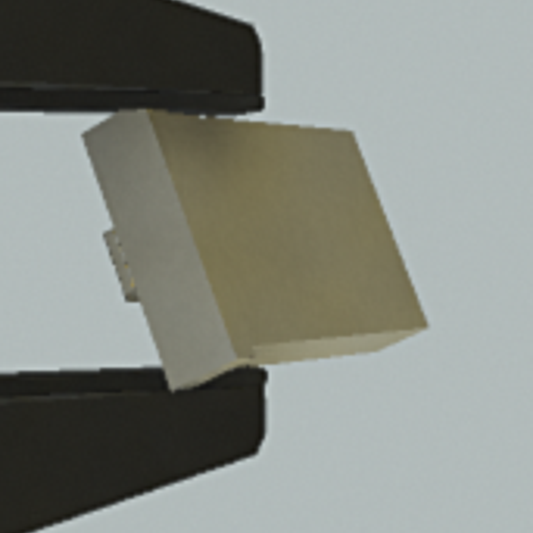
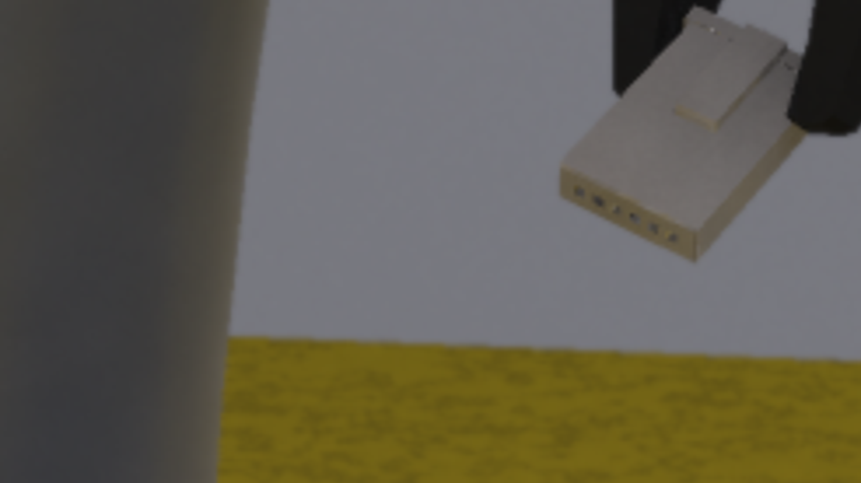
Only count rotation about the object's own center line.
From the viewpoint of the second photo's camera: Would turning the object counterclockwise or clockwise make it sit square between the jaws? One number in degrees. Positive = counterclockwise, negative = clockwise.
+23
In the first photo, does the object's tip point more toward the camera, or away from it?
away
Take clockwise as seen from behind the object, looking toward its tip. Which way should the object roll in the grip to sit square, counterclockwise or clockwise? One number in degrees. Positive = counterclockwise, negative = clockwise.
-23
